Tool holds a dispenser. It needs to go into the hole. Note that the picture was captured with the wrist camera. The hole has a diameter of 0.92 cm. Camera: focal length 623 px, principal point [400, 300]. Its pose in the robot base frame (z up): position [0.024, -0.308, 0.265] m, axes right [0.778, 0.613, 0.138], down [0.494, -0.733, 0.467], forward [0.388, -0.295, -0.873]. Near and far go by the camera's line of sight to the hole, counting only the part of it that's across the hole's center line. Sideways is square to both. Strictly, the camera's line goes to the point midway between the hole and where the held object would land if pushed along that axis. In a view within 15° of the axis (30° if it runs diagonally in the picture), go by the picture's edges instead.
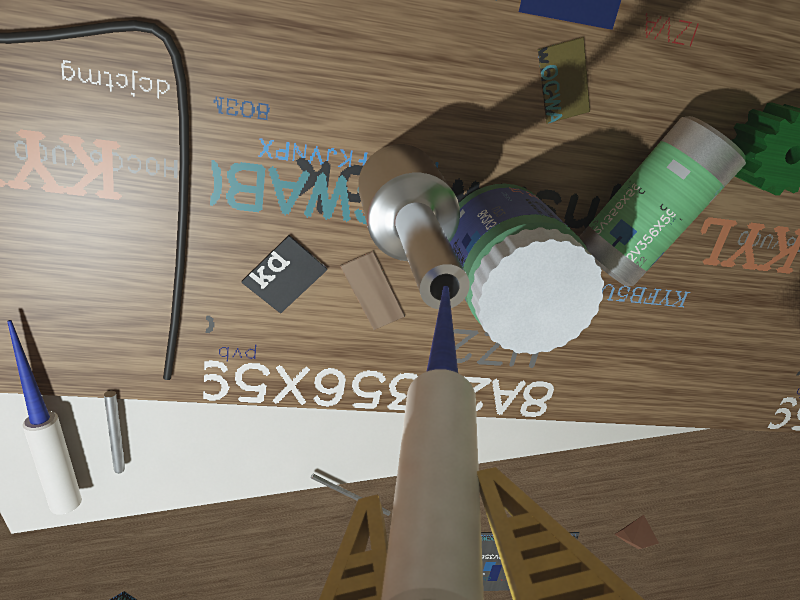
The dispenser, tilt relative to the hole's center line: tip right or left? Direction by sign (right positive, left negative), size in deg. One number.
11.3

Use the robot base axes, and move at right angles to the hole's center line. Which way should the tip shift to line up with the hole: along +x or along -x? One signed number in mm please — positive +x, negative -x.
0.4

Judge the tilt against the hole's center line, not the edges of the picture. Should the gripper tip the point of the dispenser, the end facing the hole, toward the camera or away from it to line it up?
Toward the camera

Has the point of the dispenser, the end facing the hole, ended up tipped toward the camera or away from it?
Away from it

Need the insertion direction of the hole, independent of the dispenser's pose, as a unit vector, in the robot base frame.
[0.00, 0.00, -1.00]

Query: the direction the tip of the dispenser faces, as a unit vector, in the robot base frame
[0.19, 0.12, -0.98]

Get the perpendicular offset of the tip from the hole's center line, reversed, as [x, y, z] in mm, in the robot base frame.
[0.4, -0.5, 0.0]

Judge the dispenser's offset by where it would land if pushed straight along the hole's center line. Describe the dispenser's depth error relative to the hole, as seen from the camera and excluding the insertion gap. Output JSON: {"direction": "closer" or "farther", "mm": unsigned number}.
{"direction": "closer", "mm": 0.6}
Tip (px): [445, 288]
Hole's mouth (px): [444, 287]
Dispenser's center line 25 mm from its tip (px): [444, 329]
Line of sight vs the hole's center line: 29.5°
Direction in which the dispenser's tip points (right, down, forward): [0.08, -0.45, 0.89]
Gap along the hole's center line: 1.9 mm
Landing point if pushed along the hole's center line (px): [444, 285]
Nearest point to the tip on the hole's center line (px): [446, 290]
